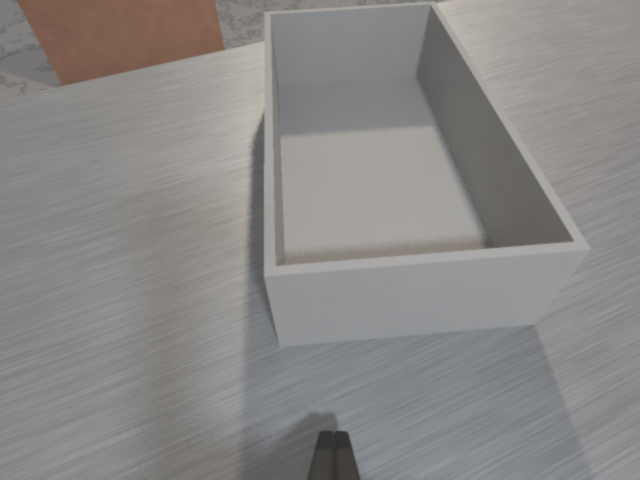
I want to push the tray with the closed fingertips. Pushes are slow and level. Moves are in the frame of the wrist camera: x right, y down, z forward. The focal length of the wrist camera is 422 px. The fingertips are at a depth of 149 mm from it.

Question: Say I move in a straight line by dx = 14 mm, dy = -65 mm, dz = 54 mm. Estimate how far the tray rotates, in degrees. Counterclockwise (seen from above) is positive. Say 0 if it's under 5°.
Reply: 0

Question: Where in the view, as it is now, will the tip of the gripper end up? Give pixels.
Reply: (359, 247)

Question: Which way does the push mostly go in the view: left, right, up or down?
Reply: up
